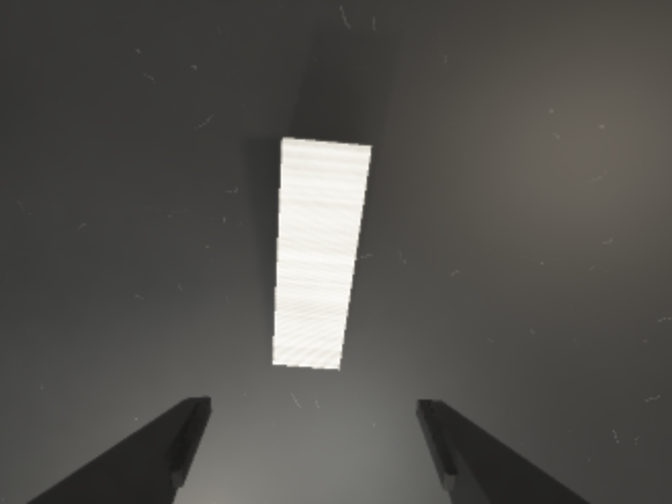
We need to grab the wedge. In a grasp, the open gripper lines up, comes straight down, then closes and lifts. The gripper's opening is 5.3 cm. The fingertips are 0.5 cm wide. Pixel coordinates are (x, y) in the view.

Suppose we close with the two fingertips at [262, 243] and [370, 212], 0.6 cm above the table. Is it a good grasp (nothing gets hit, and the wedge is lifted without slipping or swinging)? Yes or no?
Yes
